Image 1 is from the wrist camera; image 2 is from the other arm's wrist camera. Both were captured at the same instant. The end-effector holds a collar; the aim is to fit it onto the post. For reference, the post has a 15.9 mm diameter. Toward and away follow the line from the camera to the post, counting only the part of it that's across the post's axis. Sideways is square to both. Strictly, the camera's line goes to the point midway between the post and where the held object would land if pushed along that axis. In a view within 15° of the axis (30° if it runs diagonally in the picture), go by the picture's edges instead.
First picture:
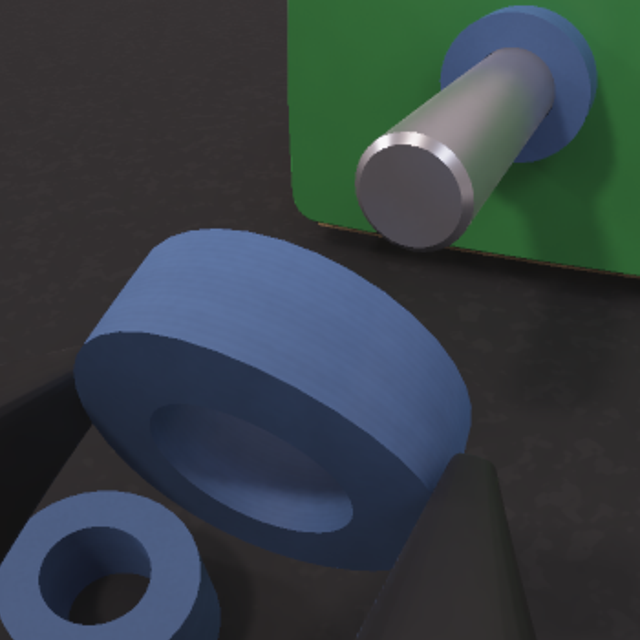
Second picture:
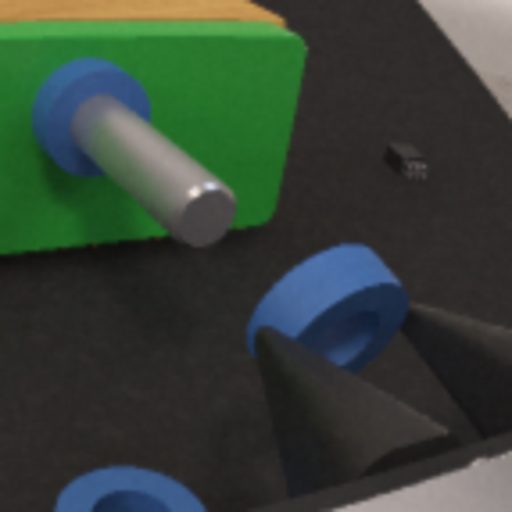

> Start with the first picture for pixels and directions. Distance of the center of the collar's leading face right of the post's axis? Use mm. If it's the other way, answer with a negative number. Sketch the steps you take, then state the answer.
Leading end at x=294, y=371, post at x=409, y=197
Gap along the axis ≈ 35.1 mm
Pushed straight on, it lands at x=431, y=203
Its miss has a component of 20.7 px right
Scale that way ≈ 8.23 px/mm
Offset = 20.7 / 8.23 = 2.5 mm
=> 2.5
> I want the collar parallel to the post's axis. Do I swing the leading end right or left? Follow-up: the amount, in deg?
11 deg right
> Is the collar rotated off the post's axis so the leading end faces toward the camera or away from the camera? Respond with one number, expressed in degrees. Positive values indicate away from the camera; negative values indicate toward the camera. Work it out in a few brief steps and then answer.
If it were straight, the collar would be seen about 48° from end-on
It's seen about 58° from end-on
Its back end leans 58 - 48 = 10° away from the camera, so its leading end points toward the camera
=> -10
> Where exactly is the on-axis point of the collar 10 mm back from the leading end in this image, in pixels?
x=248, y=473
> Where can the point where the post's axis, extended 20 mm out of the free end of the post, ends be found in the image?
x=338, y=274
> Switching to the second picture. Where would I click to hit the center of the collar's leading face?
x=313, y=303
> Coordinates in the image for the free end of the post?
x=207, y=218
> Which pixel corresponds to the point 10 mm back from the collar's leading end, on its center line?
x=342, y=342
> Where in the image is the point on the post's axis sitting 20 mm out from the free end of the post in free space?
x=258, y=264
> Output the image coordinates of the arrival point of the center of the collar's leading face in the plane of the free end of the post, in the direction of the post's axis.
x=218, y=218
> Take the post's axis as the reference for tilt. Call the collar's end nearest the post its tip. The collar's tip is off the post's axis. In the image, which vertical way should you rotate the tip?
Down
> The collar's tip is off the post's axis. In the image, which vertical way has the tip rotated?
Up
